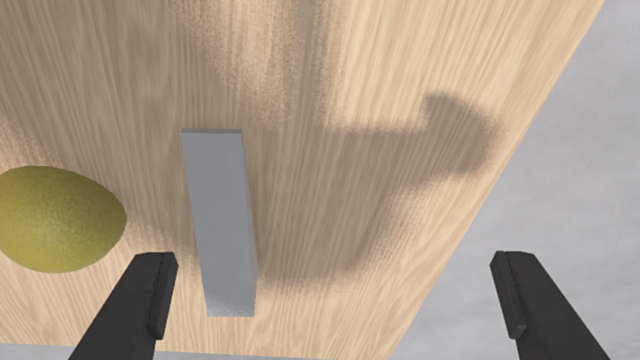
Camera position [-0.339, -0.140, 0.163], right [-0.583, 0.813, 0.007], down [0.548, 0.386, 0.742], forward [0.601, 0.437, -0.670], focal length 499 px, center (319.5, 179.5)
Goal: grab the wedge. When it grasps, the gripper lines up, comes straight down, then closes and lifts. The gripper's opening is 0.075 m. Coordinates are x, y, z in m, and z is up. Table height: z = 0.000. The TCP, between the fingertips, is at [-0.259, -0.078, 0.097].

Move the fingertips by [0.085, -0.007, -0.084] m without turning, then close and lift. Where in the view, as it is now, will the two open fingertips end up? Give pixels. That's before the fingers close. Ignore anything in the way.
[119, 179] and [287, 179]

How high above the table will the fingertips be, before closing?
0.013 m

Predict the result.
The fingers miss it, and close on air.

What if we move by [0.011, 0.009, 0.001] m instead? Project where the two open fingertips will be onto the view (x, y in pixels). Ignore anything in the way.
[192, 290] and [483, 289]

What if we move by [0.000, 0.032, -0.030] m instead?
[292, 206] and [536, 206]

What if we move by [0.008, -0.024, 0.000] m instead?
[63, 239] and [396, 238]
